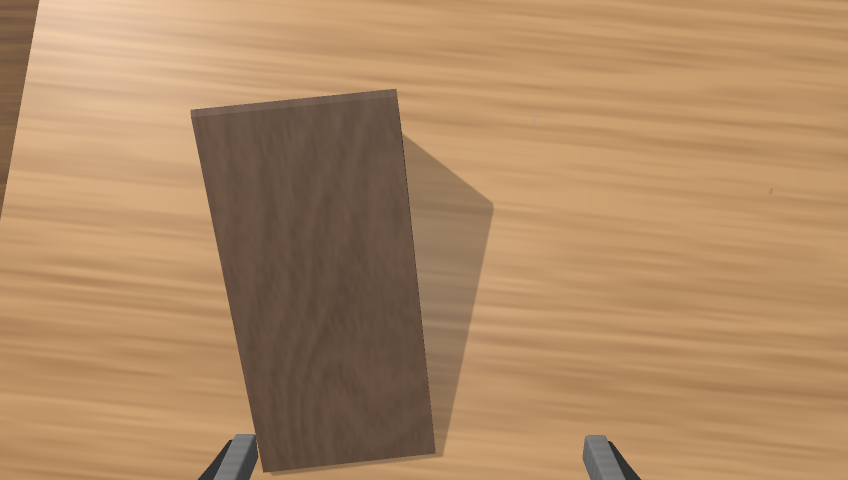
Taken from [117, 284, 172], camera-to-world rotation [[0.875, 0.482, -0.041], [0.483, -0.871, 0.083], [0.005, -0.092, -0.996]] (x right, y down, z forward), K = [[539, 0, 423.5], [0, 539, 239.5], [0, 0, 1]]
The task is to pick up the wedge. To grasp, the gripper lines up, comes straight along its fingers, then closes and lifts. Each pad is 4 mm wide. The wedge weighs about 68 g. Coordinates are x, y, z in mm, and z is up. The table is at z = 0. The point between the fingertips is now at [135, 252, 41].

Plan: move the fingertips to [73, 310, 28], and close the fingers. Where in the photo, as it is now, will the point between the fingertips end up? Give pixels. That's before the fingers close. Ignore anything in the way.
[328, 129]

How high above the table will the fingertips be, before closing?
28 mm

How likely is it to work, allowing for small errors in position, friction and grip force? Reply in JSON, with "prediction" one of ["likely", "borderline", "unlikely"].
{"prediction": "likely"}

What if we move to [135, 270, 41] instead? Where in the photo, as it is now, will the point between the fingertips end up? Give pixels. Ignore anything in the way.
[458, 375]

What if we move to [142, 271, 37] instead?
[484, 387]

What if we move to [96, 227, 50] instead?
[211, 474]

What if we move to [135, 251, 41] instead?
[419, 448]

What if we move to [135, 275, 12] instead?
[459, 345]

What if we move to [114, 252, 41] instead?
[343, 402]
